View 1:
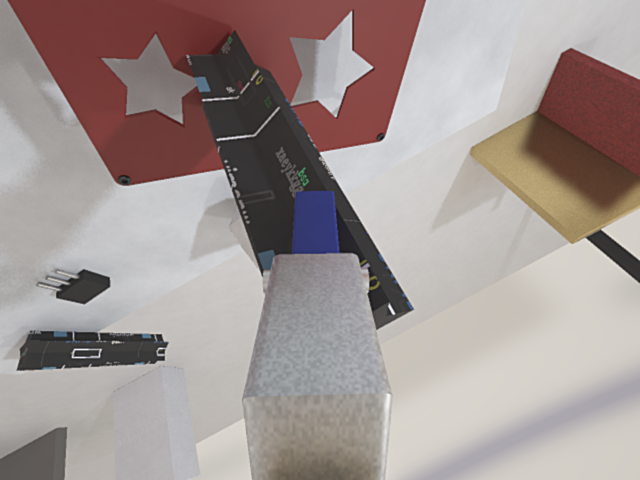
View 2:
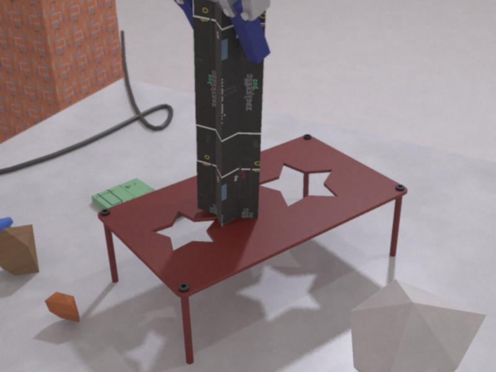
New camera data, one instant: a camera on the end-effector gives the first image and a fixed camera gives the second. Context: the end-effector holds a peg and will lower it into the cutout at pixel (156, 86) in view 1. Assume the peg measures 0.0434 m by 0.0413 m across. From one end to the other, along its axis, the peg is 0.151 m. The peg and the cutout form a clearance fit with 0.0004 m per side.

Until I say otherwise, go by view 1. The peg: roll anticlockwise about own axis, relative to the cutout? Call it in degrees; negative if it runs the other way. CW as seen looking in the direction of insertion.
4
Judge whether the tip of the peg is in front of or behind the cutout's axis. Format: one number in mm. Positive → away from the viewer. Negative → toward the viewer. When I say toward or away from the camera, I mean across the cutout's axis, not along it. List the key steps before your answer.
View 1: leading end at (229, 77), cutout at (156, 86)
View 2: leading end at (230, 207), cutout at (186, 229)
Let g be the gap along the axis, d the offset away from view 1's camera, and s the offset to the right in view 1
s ≈ 37.3 mm
In view 1 it looks -5.3 mm out along the axis: 0.4 g + 0.89 d - 0.22 s = -5.3
In view 2 it looks 13.0 mm out along the axis: 0.82 g - 0.45 d + 0.34 s = 13.0
Solving: g = 1.7 mm, d = 2.5 mm
So: 2.5
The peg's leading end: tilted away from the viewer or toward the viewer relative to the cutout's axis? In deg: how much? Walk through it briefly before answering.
If it were straight, the peg would be seen about 25° from end-on
It's seen about 28° from end-on
Its tail end leans 28 - 25 = 3° away from the viewer, so its leading end points toward the viewer
So: 3° toward
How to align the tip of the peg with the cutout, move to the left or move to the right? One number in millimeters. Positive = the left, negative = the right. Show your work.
Leading end at (229, 77), cutout at (156, 86)
Gap along the axis ≈ 1.6 mm
Pushed straight in, it lands at (229, 76)
Its miss has a component of 72.7 px to the right
Scale that way ≈ 1.95 px/mm
Offset = 72.7 / 1.95 = 37.3 mm
So: 37.3
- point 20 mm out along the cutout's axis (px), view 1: (160, 106)
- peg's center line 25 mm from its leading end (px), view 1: (241, 103)
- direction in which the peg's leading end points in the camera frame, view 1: [-0.39, -0.80, 0.46]
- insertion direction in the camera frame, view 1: [-0.40, -0.76, 0.52]
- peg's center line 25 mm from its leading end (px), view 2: (230, 177)
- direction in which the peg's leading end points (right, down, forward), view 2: [-0.02, 0.83, 0.56]
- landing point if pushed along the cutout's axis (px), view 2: (230, 209)
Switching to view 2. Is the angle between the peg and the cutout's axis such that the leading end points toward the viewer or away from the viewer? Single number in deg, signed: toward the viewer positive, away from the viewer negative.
-3
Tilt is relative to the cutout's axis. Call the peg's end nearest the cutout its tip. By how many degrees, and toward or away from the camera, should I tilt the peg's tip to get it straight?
3 degrees, toward the camera.
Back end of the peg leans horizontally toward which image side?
Right
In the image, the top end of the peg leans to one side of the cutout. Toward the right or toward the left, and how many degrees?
Toward the right, 2°
